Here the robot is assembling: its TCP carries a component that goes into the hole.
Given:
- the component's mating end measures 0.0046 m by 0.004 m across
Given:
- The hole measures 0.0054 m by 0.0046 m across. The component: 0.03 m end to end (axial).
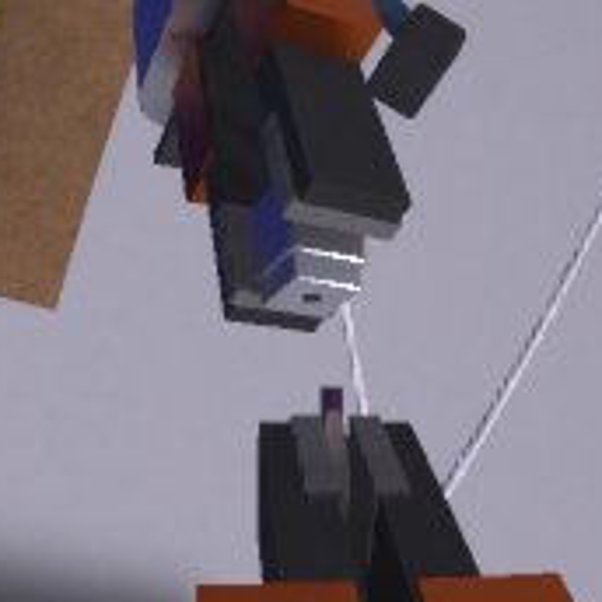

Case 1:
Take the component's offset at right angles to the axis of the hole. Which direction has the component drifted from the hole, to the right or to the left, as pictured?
It has drifted to the right.
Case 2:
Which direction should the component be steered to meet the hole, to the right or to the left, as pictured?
It should be steered to the left.
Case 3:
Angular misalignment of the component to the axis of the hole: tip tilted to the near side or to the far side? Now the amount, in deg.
Hard to tell from this view: probably between 21 degrees to the near side and 15 degrees to the far side. I'd look again from closer, or from another side.
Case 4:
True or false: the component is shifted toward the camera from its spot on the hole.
True
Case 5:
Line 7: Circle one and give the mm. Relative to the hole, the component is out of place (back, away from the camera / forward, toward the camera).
Forward, toward the camera, 10.5 mm
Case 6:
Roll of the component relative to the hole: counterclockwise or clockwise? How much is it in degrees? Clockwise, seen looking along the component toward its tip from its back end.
Unclear from this view: somewhere between 8 degrees clockwise and 59 degrees counterclockwise. I'd look again from closer, or from another side.
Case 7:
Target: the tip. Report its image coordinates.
(331, 387)
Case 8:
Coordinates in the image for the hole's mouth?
(310, 298)
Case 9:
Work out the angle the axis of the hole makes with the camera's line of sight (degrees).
67 degrees
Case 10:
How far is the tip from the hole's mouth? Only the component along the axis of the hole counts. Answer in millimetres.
22.8 mm
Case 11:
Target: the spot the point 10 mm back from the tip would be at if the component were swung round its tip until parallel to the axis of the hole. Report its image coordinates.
(333, 438)
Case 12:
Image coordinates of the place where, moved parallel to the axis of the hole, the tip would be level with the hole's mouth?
(325, 277)
